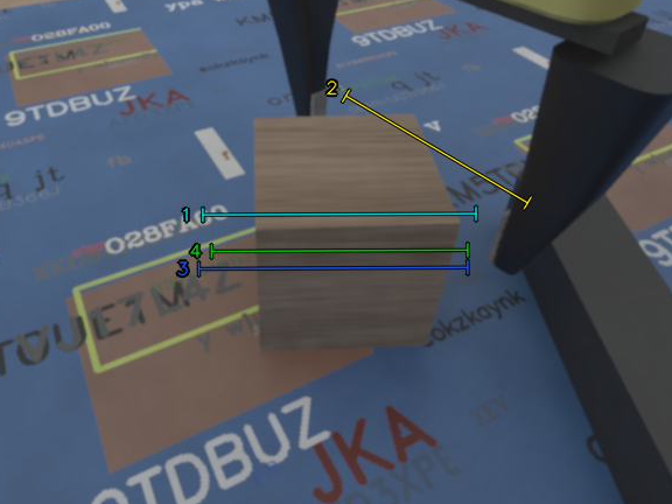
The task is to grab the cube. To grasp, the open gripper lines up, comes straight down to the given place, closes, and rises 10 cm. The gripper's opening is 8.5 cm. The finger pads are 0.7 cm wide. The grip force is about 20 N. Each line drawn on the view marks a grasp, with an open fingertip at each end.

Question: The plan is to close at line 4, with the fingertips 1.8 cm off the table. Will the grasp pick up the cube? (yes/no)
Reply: yes
